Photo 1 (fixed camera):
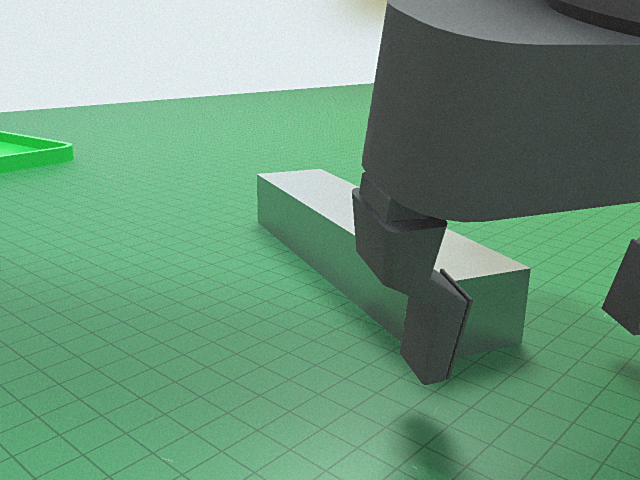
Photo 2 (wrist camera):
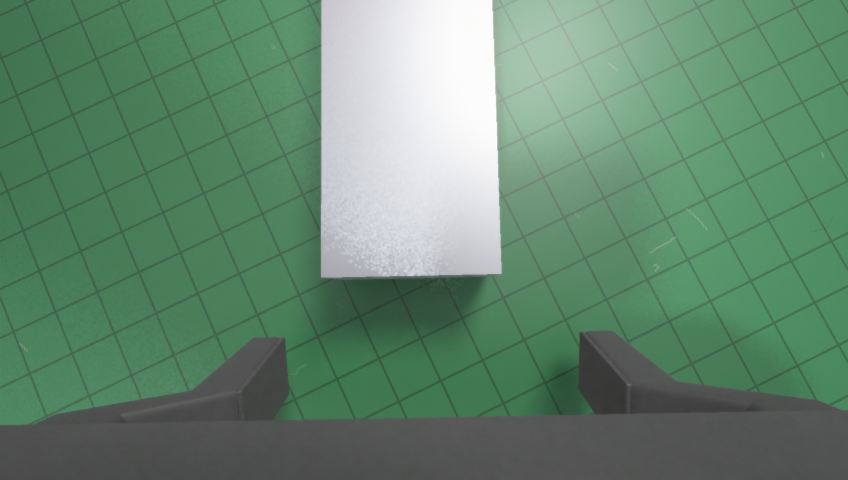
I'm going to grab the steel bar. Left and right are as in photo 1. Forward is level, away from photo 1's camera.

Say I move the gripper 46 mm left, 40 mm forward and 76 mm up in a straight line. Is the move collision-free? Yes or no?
Yes
